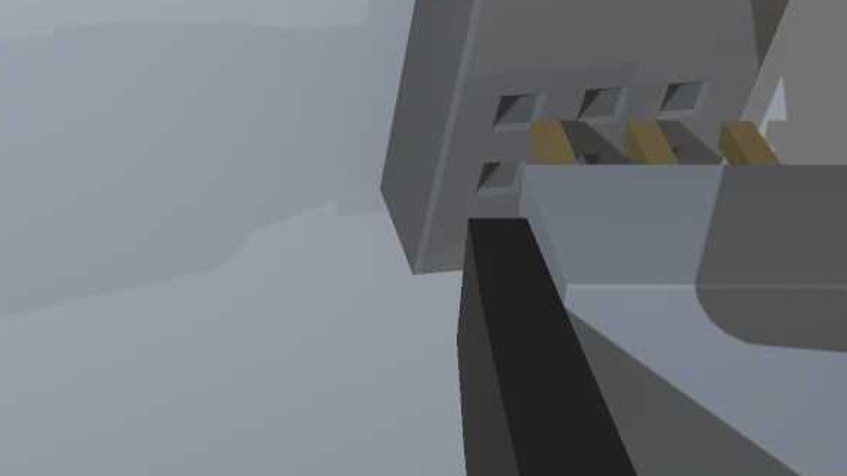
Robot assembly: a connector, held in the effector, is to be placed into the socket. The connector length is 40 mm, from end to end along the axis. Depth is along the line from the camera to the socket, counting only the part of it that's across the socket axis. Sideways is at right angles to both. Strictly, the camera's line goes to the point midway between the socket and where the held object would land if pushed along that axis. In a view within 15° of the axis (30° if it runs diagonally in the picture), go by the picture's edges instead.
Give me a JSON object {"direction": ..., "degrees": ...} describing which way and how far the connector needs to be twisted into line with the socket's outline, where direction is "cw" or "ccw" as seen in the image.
{"direction": "cw", "degrees": 3.1}
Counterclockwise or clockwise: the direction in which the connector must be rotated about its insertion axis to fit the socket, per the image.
clockwise
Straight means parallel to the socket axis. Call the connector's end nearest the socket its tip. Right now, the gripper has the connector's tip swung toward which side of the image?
Right
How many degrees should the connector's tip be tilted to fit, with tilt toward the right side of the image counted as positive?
-3.0°
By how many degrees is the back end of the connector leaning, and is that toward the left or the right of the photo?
3.0°, toward the left.
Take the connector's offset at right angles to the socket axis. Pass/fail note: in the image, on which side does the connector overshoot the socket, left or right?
Right
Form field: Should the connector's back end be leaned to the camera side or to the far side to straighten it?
The back end should be leaned 16.1° to the far side.
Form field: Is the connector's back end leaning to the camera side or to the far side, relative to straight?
The back end leans 16.1° to the camera side.
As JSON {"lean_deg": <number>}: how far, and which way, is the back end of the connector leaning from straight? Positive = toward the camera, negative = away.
{"lean_deg": 16.1}
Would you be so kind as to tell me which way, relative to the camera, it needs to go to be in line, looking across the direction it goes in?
Away from the camera
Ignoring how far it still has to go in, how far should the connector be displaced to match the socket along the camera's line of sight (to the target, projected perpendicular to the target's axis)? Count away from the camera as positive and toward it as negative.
+4 mm
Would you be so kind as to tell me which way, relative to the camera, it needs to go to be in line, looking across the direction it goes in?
Away from the camera
